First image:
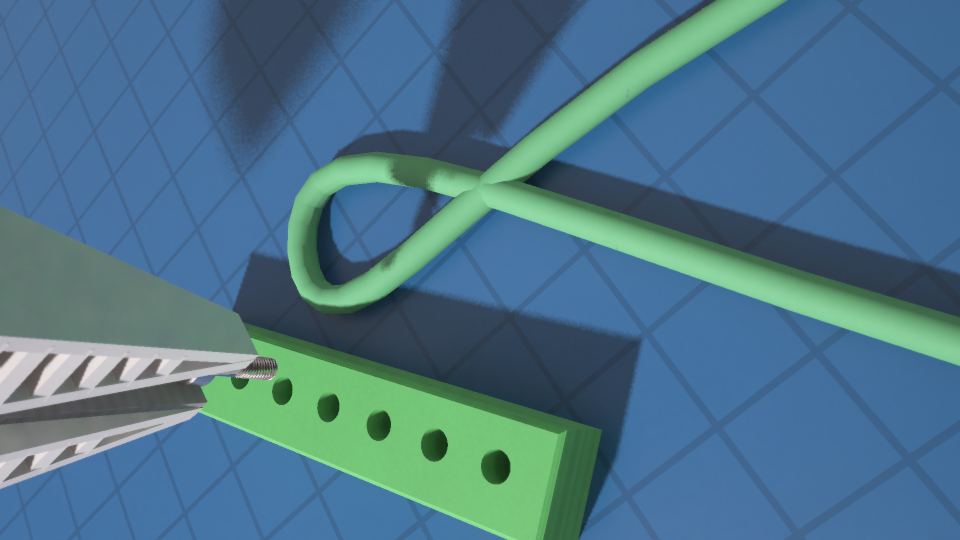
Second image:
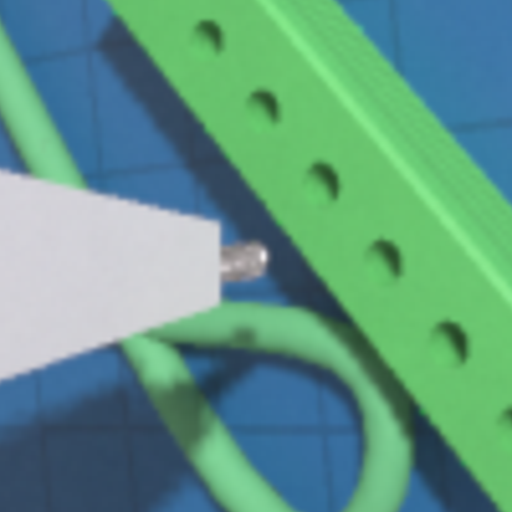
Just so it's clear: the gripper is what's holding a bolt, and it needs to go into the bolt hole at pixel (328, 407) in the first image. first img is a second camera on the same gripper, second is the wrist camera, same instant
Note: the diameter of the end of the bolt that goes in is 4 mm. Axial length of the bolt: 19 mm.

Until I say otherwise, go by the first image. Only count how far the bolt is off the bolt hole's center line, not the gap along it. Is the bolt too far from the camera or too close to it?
Too far from the camera, by 4 mm.
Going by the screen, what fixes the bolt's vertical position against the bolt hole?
Bring it lower
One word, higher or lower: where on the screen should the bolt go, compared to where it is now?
lower
